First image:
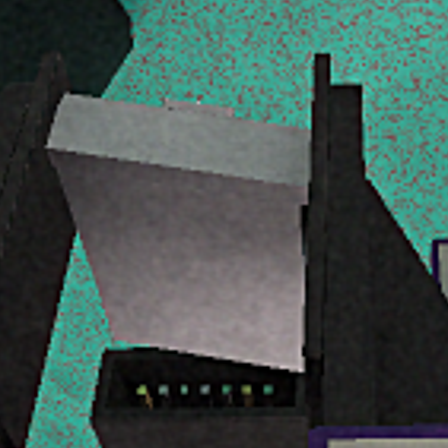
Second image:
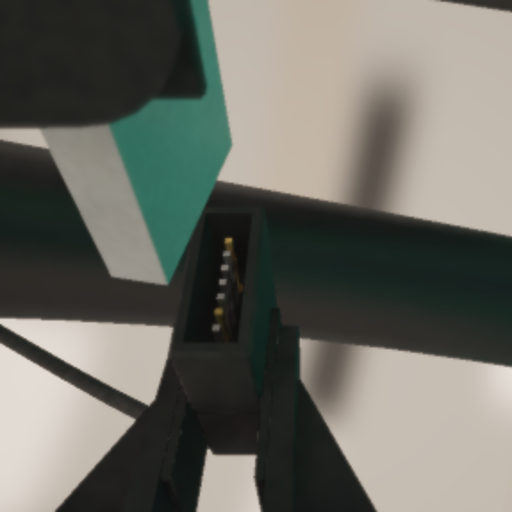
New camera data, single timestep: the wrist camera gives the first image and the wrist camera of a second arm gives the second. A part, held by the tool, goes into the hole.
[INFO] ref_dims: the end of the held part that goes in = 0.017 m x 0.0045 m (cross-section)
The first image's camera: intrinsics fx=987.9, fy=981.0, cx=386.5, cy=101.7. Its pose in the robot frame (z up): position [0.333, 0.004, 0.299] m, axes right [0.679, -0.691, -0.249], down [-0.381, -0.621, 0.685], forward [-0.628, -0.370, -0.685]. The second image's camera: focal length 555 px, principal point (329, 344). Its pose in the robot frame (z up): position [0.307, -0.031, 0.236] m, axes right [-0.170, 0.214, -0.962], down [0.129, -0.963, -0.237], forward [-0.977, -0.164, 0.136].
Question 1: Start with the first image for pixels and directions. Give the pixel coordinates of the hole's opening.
(203, 382)
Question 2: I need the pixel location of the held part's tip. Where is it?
(218, 335)
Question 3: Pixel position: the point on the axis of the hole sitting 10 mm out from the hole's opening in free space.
(191, 328)
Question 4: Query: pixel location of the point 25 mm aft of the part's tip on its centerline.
(183, 147)
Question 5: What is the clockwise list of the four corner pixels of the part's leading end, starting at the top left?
(133, 297), (321, 328), (309, 375), (115, 342)
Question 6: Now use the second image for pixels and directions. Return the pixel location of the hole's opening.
(220, 272)
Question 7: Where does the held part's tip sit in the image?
(178, 207)
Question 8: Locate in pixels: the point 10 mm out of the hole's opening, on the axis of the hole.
(202, 196)
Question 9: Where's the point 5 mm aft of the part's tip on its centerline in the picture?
(164, 157)
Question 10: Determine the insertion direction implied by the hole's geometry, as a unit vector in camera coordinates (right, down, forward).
[0.00, 0.56, 0.83]
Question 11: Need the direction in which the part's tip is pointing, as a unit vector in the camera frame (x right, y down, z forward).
[0.00, 0.56, 0.83]
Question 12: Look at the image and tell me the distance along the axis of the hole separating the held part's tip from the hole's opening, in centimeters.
1.12 cm
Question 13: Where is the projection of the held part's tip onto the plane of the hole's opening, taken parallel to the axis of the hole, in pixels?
(203, 292)
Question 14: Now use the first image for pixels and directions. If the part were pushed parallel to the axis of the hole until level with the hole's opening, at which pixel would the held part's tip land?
(230, 395)
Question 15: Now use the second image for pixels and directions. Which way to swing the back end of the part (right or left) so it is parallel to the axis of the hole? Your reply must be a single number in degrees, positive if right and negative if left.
0
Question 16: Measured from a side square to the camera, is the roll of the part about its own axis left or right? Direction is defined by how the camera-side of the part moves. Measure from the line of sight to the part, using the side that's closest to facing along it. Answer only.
Left
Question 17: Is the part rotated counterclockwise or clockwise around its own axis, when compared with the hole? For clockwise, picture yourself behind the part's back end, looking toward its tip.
Clockwise
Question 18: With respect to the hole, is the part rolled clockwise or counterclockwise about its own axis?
Clockwise
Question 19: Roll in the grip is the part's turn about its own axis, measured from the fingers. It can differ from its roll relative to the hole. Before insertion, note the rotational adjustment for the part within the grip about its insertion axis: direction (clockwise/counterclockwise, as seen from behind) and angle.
Counterclockwise, 11°
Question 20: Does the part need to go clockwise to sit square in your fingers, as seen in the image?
No
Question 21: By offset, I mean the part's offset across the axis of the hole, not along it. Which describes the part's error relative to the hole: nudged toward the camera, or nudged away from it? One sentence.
It's nudged toward the camera.
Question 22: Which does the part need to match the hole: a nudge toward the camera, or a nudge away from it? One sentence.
It needs a nudge away from the camera.
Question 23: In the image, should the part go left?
No
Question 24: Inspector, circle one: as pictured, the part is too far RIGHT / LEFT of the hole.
Left
